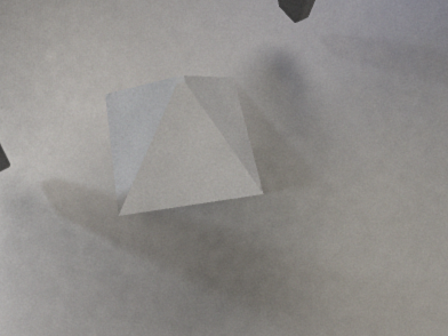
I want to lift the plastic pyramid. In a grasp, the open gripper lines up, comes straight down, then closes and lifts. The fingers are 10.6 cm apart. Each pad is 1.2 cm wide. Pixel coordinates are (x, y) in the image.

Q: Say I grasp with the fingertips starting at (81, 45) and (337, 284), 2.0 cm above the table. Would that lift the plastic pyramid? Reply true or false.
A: false
